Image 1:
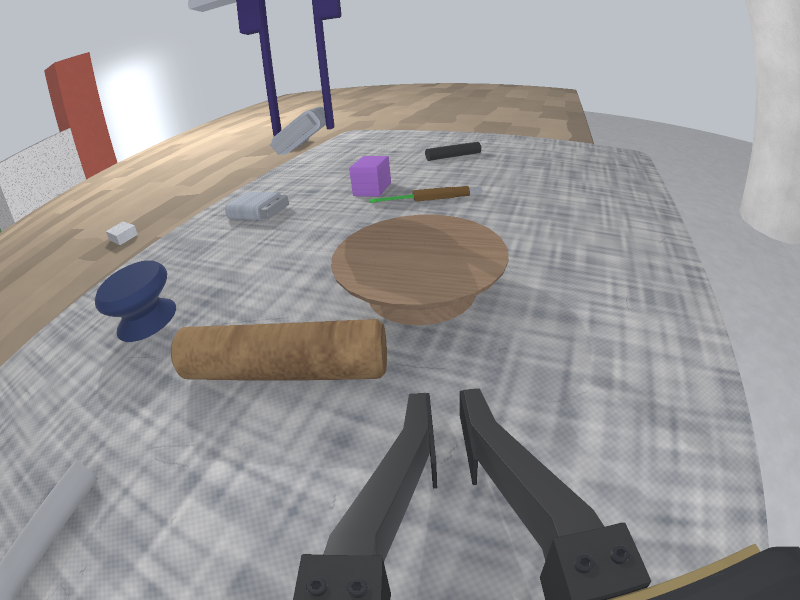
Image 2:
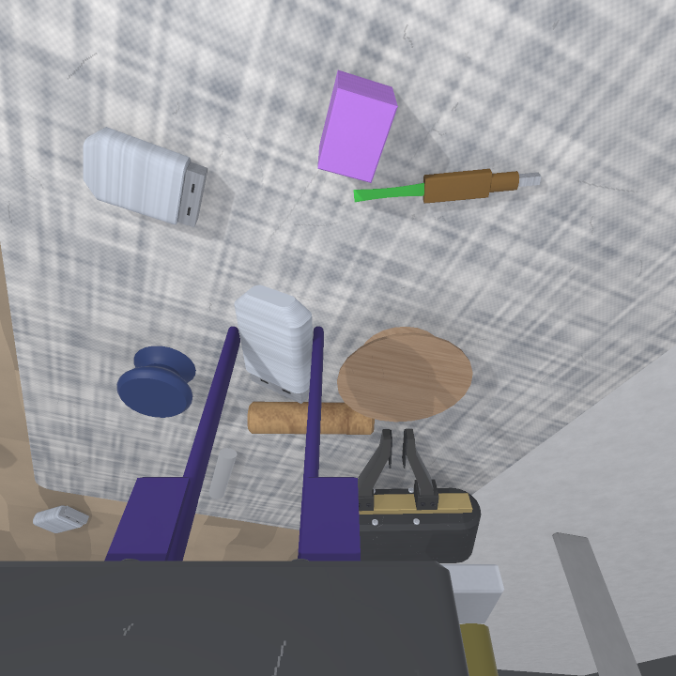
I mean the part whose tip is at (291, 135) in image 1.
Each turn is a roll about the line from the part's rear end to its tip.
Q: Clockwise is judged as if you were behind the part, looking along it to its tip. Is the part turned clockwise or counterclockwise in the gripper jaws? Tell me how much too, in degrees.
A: Clockwise, 31 deg
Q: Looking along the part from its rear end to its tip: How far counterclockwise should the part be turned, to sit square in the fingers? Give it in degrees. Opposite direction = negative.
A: 31
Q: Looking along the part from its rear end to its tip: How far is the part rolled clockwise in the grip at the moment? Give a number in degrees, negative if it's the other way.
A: 31
